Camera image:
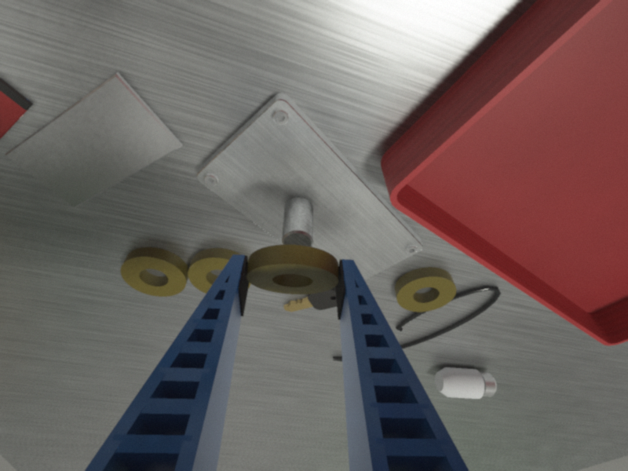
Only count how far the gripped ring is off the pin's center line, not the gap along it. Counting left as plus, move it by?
-1.3 mm
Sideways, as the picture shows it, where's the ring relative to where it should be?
Too far left
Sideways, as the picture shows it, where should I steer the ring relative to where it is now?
Further right
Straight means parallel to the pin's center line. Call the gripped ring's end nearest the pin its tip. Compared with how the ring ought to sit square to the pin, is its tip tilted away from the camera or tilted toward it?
Toward it
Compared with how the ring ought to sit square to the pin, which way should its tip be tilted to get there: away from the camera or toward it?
Away from the camera
